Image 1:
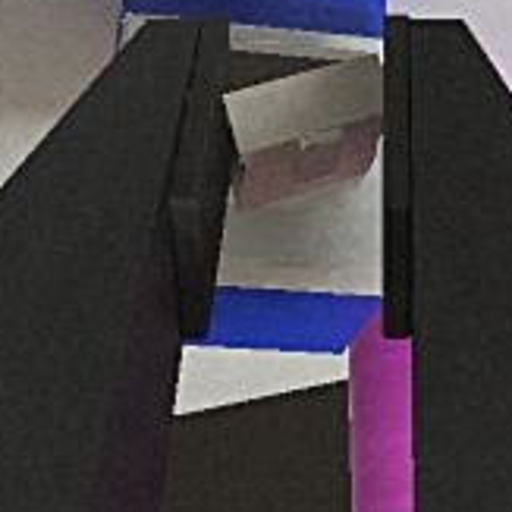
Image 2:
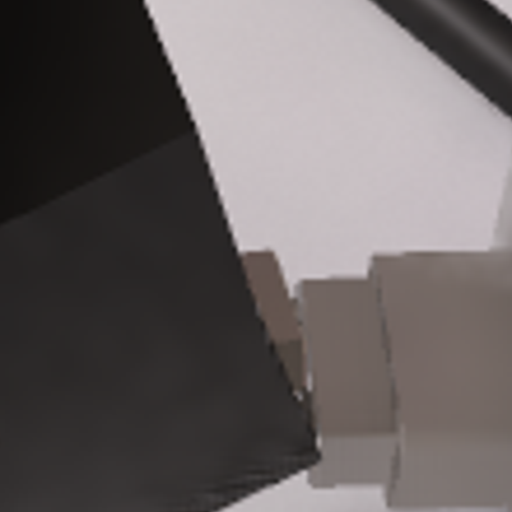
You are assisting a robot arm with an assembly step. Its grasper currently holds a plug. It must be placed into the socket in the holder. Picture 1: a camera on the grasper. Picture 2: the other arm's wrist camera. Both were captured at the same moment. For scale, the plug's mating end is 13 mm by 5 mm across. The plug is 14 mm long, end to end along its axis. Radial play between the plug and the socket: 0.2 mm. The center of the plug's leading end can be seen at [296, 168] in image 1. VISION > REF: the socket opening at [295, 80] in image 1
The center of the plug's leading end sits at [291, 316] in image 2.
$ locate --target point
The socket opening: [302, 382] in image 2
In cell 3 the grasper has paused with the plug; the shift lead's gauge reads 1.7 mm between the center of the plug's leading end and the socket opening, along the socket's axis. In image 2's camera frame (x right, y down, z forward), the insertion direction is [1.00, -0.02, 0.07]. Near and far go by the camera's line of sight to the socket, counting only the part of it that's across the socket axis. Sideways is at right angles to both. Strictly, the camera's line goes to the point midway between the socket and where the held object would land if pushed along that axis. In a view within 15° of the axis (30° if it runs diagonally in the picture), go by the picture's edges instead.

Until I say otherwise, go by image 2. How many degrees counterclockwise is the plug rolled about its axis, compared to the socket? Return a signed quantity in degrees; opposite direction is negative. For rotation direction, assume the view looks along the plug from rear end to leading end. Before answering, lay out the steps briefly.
Across its leading end, its midline runs from [290, 292] to [292, 341]
Matched to the socket, that would run from [292, 299] to [290, 334]
So it's rolled about 19° counterclockwise
Answer: +19
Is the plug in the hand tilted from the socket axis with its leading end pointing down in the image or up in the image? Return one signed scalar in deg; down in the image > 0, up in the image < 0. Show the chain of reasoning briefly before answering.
Leading end at [291, 316]
10 mm back along its center line: [173, 333]
If it were straight, that would be at [171, 320]
The difference has a component of 12.7 px down in the image
At about 12.25 px/mm, that's 12.7 / 12.25 = 1.0 mm
Its rear end leans asin(1.0 / 10) = 6° that way, so its leading end points up in the image
Answer: -6
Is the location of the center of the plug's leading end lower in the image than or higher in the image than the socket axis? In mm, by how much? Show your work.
Leading end at [291, 316], socket at [302, 382]
Gap along the axis ≈ 1.7 mm
Pushed straight in, it lands at [311, 316]
Its miss has a component of 65.7 px up in the image
Scale that way ≈ 12.03 px/mm
Offset = 65.7 / 12.03 = 5.5 mm
Answer: 5.5 mm higher
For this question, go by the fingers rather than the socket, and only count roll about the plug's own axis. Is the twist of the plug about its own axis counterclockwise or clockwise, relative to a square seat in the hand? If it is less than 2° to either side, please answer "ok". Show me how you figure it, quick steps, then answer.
Across its leading end, its midline runs from [290, 292] to [292, 341]
Square in the fingers, that would run from [292, 299] to [290, 333]
So it's rolled about 20° counterclockwise
Answer: counterclockwise
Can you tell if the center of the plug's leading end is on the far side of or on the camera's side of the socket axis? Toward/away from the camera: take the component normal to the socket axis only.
camera's side
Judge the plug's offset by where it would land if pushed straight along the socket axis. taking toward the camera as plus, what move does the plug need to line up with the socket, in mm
-7.6 mm
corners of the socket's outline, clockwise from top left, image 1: [231, 49], [359, 62], [358, 112], [227, 100]
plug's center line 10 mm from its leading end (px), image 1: [306, 123]
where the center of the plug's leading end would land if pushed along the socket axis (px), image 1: [293, 174]
